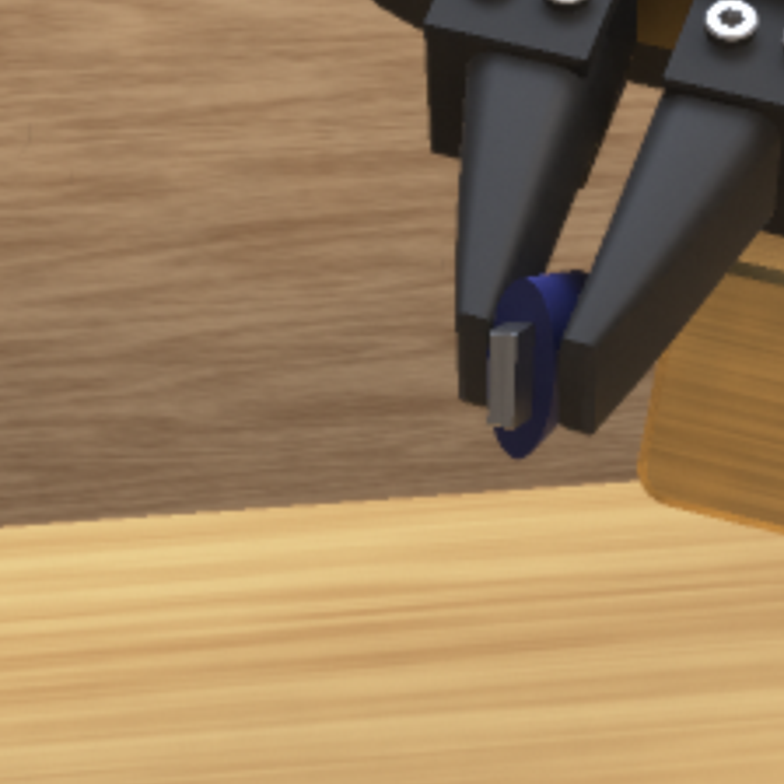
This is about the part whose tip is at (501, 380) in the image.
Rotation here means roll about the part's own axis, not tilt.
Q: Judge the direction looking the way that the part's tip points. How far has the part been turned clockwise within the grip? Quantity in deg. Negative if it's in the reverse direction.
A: 11
